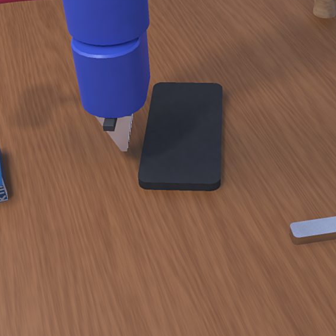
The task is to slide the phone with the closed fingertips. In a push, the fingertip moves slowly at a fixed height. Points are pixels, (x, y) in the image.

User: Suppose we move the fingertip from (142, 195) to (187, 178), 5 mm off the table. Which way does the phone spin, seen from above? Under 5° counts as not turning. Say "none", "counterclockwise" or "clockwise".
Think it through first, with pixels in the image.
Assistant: In the image, it goes mostly right.
The center of mass is at (184, 131).
The push's line passes below the center of mass.
Pushing right, below the center of mass, turns it counterclockwise.
Answer: counterclockwise
